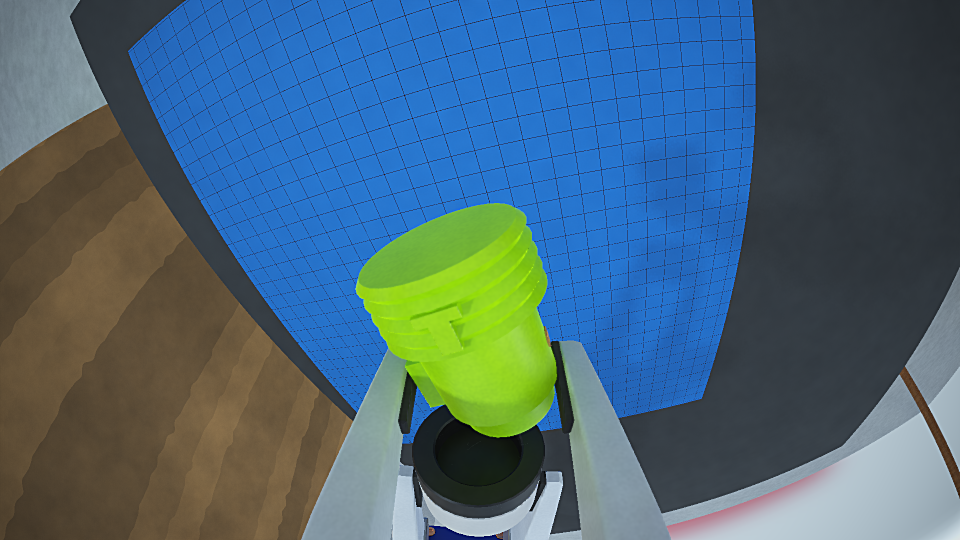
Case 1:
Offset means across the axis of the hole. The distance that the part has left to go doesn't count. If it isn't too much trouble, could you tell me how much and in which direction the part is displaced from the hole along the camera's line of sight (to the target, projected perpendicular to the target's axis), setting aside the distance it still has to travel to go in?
3.6 mm away from the camera

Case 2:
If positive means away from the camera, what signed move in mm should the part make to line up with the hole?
-3.6 mm

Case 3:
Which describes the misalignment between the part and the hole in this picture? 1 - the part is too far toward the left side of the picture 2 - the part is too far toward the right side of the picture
2

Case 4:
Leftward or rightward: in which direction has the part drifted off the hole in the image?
Rightward

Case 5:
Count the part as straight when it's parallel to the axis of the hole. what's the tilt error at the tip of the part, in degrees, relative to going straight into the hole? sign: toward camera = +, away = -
+7°

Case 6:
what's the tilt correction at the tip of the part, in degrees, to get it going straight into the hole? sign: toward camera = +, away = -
-7°

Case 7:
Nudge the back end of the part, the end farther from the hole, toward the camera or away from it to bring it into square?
Toward the camera

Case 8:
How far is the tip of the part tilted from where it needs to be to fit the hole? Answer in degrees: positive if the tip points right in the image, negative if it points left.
+21°

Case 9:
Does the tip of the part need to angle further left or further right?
Further left
